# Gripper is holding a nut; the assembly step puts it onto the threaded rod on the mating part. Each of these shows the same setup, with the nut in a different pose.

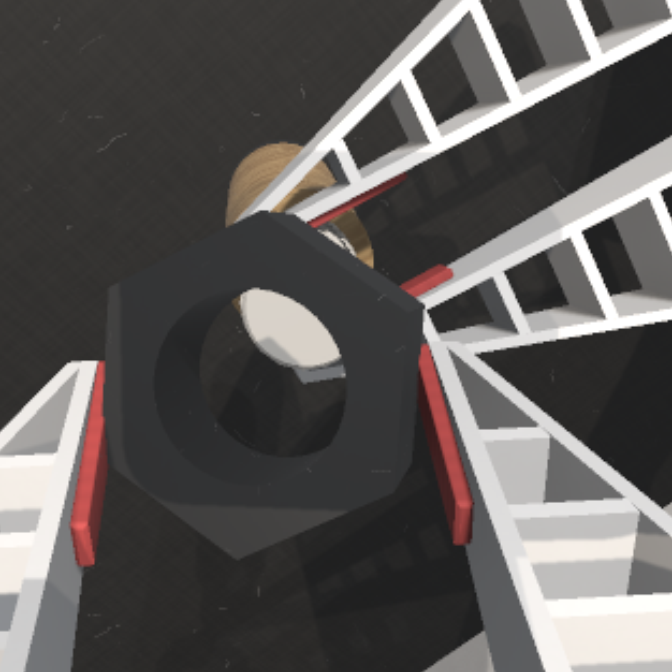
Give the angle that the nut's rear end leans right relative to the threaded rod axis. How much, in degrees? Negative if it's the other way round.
-14.4

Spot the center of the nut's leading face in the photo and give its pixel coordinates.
(283, 370)

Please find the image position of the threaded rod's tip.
(306, 307)

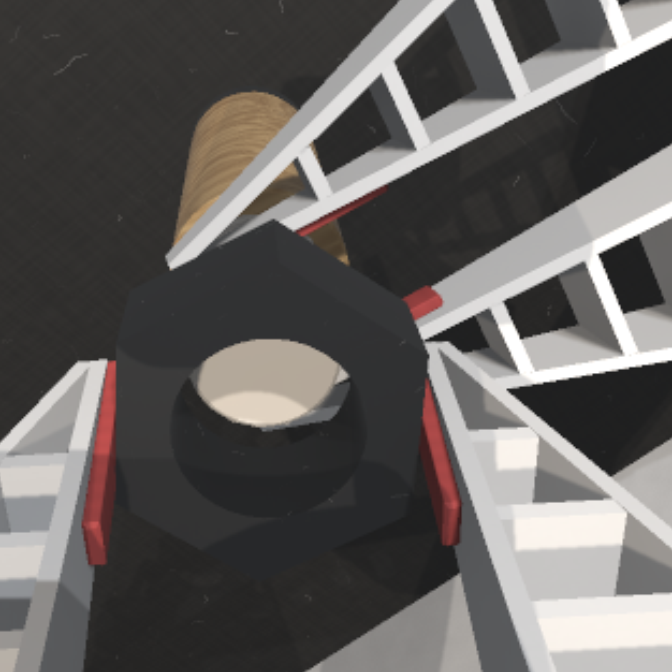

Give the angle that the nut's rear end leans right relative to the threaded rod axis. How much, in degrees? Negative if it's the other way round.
0.1

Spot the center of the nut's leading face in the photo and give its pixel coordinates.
(265, 369)

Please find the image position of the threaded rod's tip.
(264, 357)

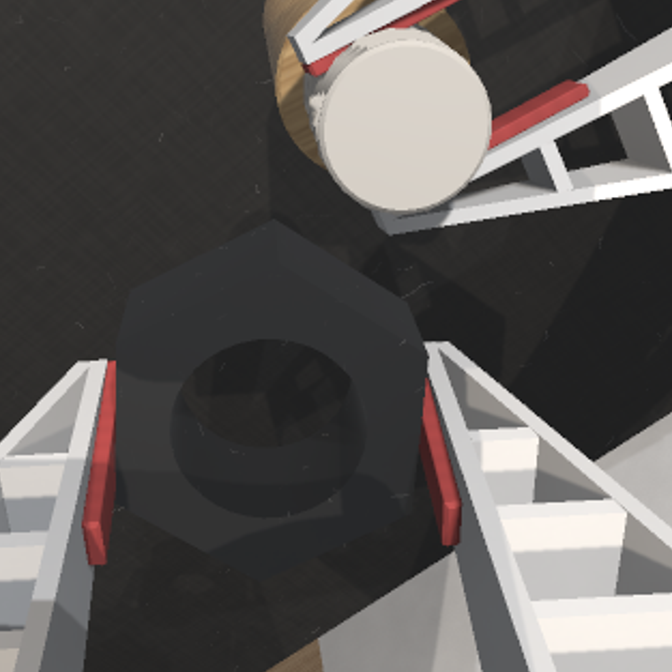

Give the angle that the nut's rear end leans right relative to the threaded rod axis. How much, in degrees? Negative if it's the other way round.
0.0

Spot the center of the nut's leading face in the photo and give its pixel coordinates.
(265, 369)

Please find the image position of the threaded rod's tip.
(406, 130)

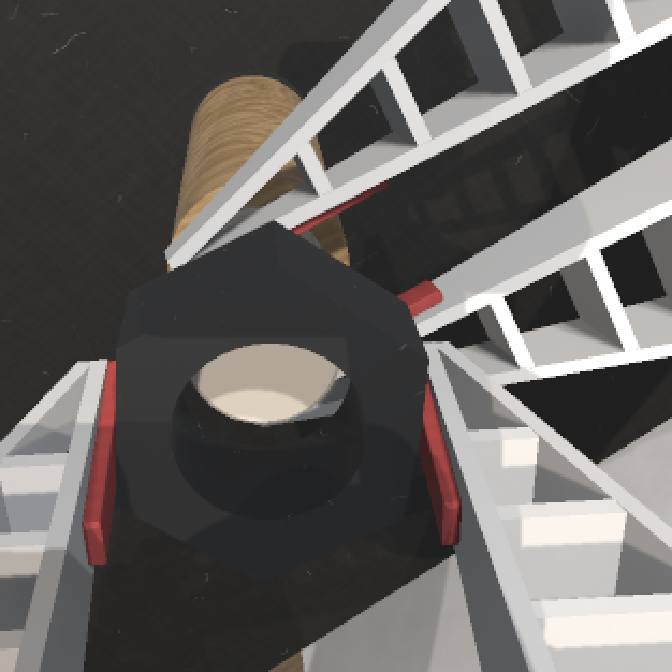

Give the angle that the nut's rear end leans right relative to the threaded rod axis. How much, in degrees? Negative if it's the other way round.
0.4

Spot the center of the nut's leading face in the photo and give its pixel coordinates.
(264, 369)

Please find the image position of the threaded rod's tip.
(263, 355)

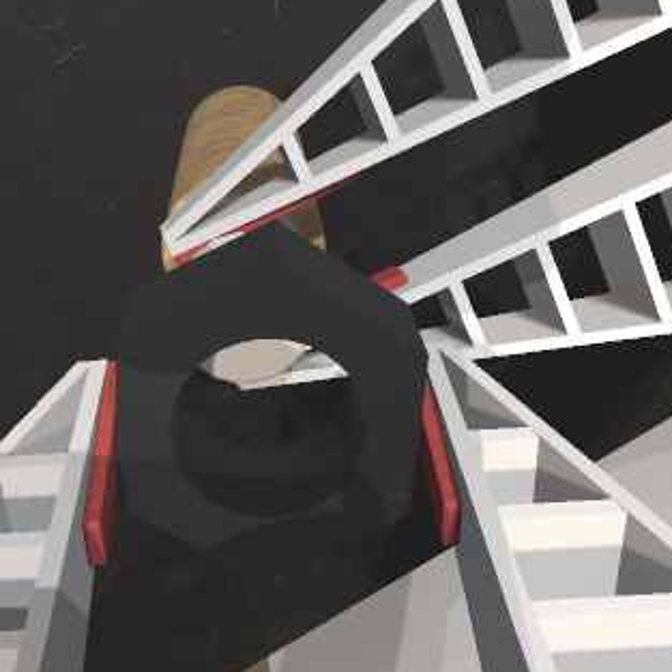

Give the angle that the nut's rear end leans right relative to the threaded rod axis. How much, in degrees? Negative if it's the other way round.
0.0

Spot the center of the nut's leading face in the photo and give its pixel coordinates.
(265, 369)

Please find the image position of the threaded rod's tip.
(244, 320)
